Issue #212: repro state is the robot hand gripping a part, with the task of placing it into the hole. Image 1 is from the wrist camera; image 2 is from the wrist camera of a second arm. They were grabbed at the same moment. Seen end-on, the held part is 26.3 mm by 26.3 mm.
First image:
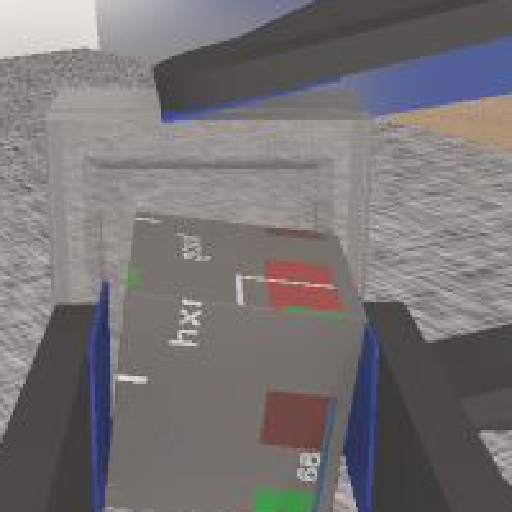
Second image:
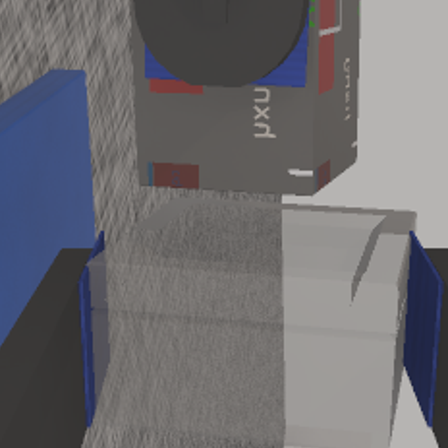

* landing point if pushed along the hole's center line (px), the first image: (222, 293)
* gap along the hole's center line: 0.98 cm

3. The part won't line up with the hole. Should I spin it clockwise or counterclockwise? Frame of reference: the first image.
Spin it 7° counterclockwise.

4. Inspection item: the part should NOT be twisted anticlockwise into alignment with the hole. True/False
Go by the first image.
False

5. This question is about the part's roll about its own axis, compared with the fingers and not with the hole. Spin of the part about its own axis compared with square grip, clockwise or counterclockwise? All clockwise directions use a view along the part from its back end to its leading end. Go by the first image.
clockwise
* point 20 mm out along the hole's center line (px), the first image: (210, 327)
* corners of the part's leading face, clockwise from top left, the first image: (135, 211), (337, 233), (306, 416), (116, 396)
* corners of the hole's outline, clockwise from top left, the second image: (147, 252), (200, 206), (373, 217), (352, 267)
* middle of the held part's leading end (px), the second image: (252, 173)
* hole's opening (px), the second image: (268, 233)
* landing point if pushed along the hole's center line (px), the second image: (251, 235)
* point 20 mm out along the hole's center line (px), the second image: (270, 105)
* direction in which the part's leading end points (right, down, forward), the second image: [0.02, 0.95, 0.31]
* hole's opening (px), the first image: (209, 278)

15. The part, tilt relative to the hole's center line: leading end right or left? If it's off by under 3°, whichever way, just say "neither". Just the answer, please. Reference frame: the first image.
neither
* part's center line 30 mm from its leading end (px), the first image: (231, 412)
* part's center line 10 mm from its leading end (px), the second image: (252, 107)
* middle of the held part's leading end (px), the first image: (224, 317)

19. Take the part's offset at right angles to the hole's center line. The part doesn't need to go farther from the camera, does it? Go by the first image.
No, it doesn't.

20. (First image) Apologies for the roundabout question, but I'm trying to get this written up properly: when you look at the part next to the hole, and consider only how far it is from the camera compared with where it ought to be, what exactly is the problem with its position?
It's too far from the camera
